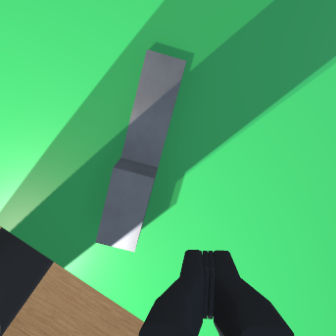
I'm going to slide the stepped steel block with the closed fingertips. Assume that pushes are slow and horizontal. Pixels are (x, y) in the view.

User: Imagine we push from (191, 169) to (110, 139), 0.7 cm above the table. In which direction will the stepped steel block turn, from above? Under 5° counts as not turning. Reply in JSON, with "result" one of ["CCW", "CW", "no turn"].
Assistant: {"result": "CCW"}
